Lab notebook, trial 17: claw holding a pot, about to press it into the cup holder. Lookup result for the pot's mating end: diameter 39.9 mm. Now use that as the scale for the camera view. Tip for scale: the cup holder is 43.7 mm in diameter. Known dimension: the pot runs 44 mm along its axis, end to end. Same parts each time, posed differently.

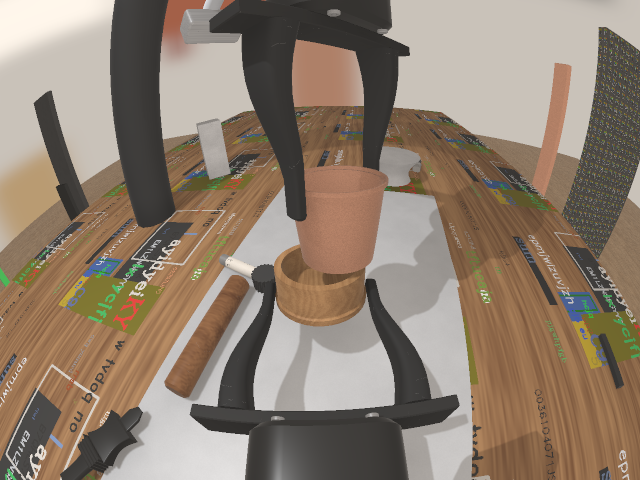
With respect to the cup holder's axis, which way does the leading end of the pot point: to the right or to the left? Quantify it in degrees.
Right, 1 degree
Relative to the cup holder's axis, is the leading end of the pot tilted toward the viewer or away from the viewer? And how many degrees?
Away, 1 degree
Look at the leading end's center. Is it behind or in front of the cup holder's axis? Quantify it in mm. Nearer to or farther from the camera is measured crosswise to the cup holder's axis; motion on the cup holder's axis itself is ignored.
Behind, 1.9 mm
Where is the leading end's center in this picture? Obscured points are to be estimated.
(337, 253)
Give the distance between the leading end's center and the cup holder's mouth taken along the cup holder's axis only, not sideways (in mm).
4.5 mm

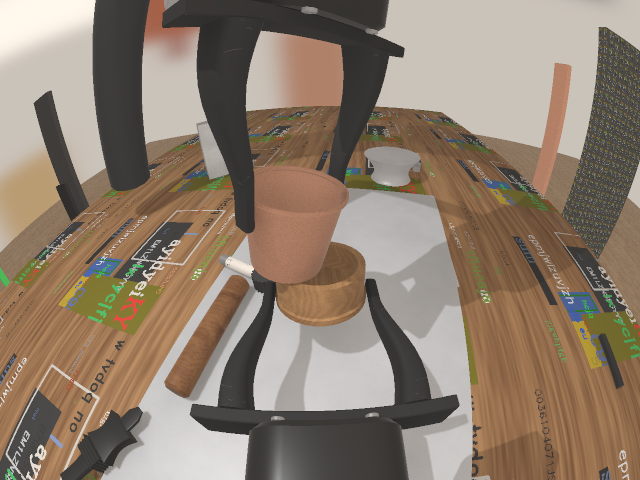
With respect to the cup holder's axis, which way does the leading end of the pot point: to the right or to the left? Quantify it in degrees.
Left, 10 degrees
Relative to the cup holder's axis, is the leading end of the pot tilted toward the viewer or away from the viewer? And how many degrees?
Away, 9 degrees
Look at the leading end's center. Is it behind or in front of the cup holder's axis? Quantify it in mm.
In front, 0.6 mm
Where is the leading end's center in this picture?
(286, 258)
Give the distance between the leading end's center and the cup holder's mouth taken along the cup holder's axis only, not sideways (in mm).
4.8 mm

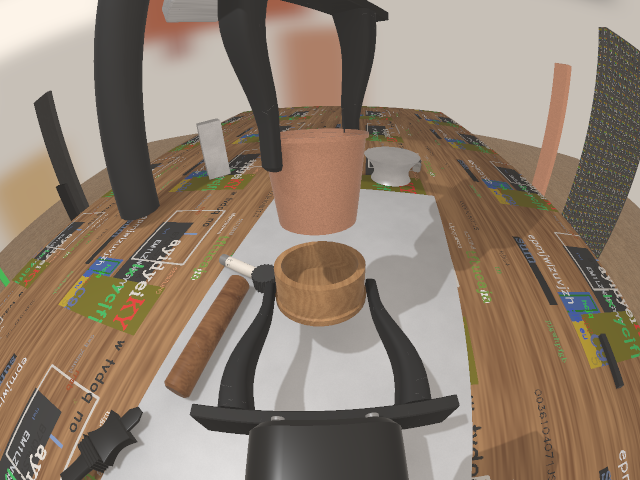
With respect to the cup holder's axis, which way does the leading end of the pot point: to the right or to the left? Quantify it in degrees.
0 degrees
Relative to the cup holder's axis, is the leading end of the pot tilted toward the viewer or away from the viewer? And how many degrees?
0 degrees
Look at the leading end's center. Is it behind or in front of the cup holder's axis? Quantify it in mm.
0.0 mm
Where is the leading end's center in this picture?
(317, 218)
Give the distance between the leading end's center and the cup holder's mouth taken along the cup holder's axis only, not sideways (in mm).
26.9 mm

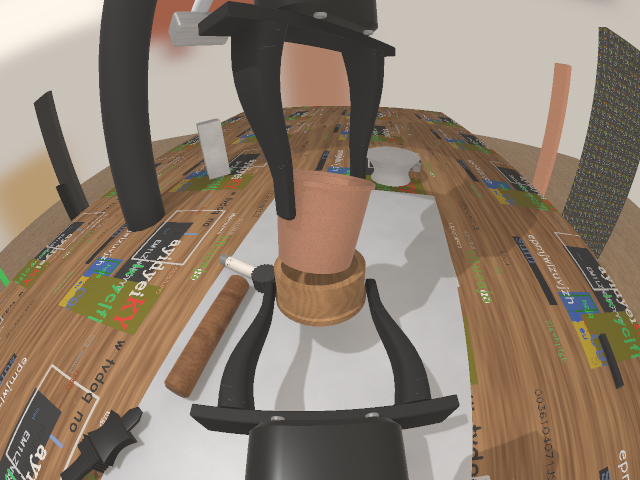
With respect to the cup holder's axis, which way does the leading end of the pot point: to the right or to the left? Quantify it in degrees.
Left, 9 degrees
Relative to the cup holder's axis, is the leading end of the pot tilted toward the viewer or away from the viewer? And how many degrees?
Toward, 7 degrees
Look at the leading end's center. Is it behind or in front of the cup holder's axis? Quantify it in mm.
In front, 2.3 mm
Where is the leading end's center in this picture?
(315, 257)
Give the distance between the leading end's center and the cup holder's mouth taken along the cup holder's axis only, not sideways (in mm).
5.1 mm

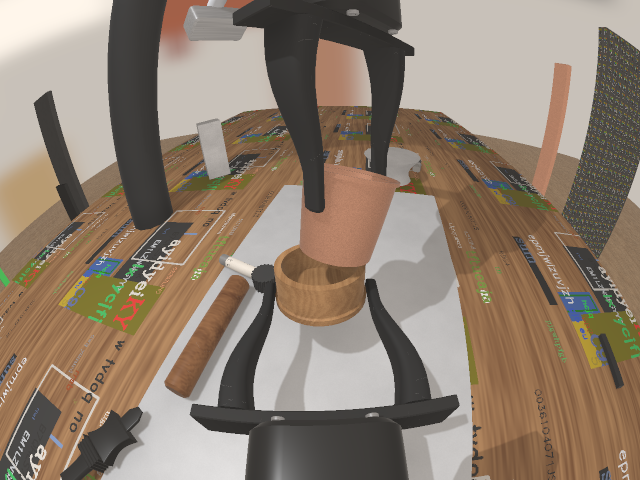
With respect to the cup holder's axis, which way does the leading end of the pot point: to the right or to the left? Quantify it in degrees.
Left, 12 degrees
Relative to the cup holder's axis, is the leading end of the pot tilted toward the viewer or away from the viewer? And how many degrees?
Toward, 7 degrees
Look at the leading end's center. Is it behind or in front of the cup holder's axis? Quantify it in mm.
Behind, 0.6 mm
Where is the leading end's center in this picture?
(335, 250)
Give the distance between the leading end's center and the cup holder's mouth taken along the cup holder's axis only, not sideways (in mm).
7.3 mm
